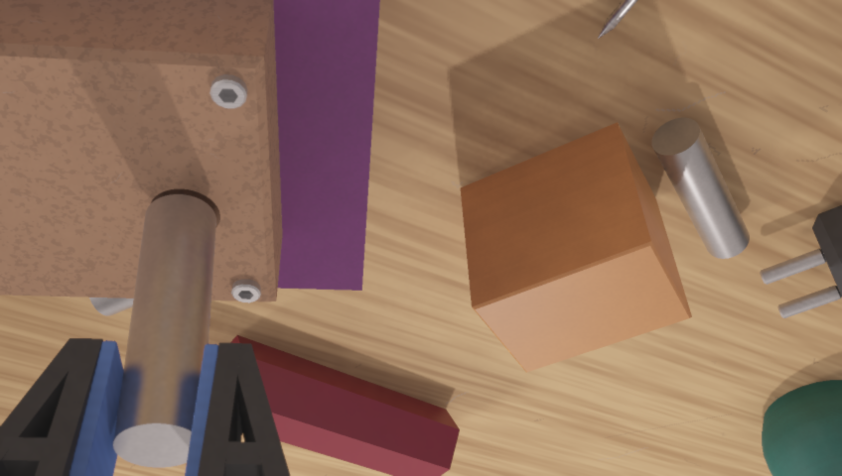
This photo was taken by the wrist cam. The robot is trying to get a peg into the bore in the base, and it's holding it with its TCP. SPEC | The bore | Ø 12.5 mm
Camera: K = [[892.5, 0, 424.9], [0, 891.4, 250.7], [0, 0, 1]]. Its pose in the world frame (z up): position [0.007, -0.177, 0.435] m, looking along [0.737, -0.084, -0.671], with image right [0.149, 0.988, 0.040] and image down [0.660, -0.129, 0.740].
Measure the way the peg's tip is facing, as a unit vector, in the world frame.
[-0.01, -0.07, -1.00]

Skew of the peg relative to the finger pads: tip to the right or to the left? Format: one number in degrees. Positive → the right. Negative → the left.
-4

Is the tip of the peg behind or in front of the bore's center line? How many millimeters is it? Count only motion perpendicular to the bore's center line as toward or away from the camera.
In front, 3.1 mm

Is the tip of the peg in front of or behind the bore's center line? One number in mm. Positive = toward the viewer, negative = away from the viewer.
+3.1

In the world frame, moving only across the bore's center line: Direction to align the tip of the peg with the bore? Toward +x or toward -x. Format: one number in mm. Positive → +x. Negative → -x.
+3.0

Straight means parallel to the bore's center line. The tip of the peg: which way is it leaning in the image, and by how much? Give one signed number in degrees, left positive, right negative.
4°

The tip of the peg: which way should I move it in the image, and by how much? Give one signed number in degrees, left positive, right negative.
-4°

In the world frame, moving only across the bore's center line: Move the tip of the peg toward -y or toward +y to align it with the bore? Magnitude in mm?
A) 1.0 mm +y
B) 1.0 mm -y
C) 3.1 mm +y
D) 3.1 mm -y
B

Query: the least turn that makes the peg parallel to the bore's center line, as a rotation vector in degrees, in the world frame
[4, -1, 0]
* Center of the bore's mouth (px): [185, 213]
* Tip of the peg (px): [181, 219]
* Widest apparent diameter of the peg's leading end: 71 px
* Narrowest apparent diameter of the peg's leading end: 48 px
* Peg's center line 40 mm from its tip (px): [161, 417]
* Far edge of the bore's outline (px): [180, 236]
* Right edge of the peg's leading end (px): [216, 224]
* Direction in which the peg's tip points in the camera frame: [-0.11, -0.74, 0.67]
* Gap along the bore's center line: 4.3 mm
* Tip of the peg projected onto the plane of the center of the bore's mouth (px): [184, 201]
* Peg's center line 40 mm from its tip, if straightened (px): [141, 418]
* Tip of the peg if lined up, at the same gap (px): [181, 231]
